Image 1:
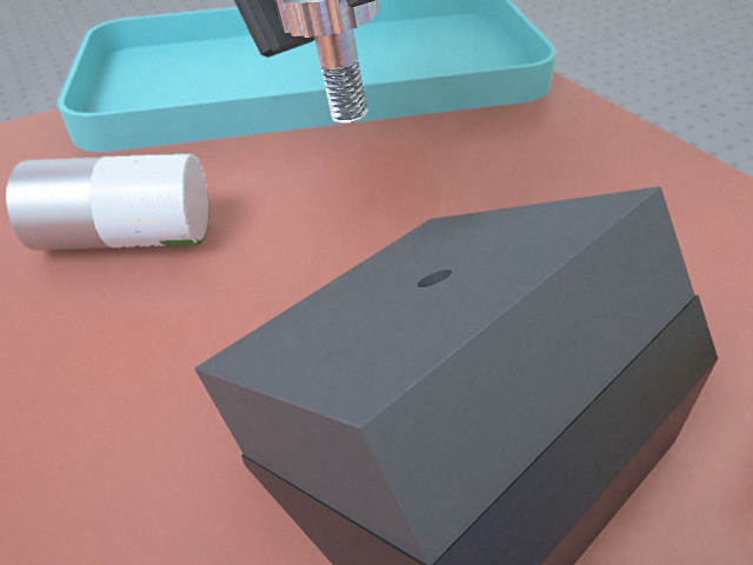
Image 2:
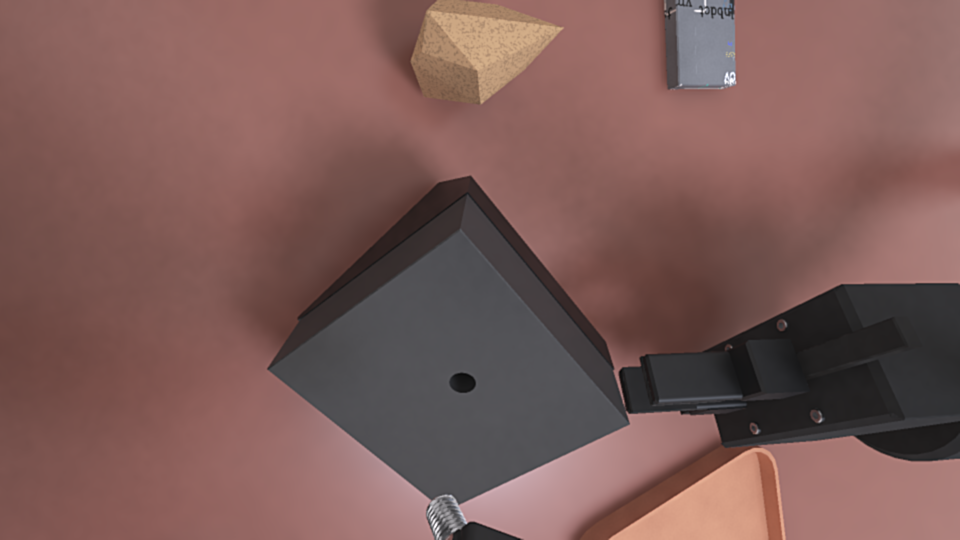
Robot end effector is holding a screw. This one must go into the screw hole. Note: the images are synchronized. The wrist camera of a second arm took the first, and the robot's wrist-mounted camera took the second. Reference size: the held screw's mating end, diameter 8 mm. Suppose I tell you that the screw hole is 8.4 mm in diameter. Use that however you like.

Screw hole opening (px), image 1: (434, 278)
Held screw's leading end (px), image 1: (349, 115)
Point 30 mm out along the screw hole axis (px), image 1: (380, 154)
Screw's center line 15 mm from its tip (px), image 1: (336, 45)
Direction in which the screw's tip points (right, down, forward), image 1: [0.15, 0.74, 0.66]
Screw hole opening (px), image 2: (462, 383)
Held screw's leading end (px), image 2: (441, 508)
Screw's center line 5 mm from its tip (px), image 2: (447, 523)
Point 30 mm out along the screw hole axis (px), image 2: (453, 465)
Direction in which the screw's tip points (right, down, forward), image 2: [-0.37, -0.22, 0.90]
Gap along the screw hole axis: 40.0 mm
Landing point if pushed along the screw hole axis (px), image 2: (456, 389)
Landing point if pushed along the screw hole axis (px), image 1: (422, 280)

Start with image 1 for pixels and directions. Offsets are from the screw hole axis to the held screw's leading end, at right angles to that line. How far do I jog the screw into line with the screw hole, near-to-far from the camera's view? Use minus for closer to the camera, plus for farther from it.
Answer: -2.2 mm

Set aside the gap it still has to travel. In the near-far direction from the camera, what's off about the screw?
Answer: It's too far from the camera.

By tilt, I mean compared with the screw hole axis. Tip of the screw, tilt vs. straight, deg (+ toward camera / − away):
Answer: -26°

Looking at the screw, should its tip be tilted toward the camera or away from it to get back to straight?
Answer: toward

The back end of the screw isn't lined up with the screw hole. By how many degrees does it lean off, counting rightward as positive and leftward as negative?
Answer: +12°

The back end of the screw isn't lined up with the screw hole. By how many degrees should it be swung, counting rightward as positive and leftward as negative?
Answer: -12°
